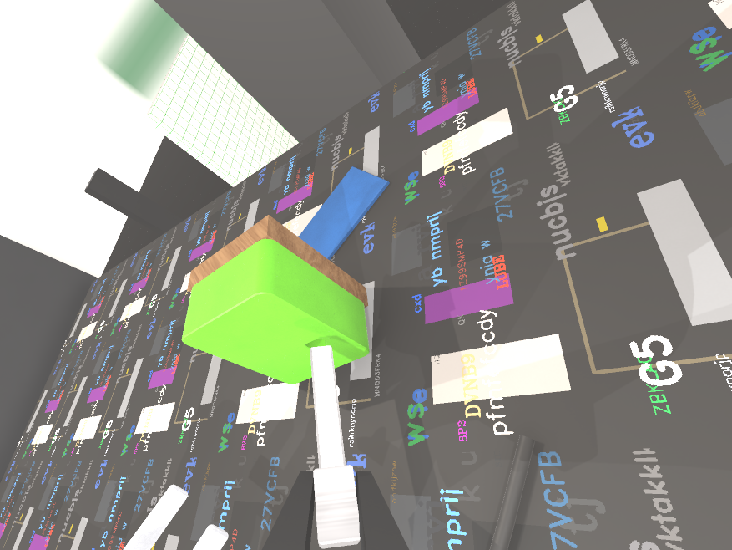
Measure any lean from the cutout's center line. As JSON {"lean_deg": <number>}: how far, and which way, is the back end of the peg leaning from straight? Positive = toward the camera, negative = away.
{"lean_deg": 2}
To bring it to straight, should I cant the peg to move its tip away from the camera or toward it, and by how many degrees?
Tip toward the camera, 2°
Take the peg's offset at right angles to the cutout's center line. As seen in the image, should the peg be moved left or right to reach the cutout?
Left
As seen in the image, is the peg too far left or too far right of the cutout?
Too far right
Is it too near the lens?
Yes
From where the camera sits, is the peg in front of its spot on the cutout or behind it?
in front
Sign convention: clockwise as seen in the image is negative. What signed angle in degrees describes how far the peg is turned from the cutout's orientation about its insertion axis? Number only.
-39
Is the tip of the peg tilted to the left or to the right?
The tip is tilted to the left.
